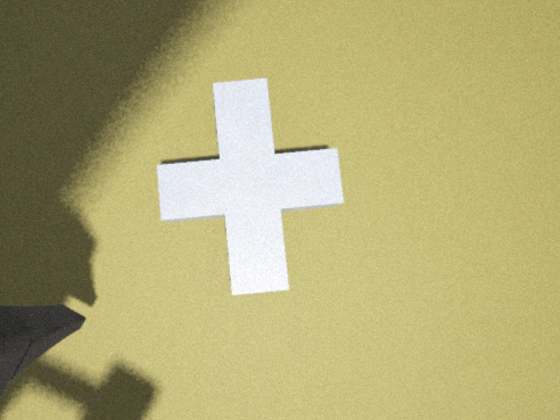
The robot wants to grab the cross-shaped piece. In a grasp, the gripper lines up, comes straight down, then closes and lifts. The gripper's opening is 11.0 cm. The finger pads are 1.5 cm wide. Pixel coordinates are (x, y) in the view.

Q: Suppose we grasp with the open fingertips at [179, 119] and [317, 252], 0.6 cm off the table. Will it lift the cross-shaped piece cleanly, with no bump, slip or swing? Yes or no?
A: Yes
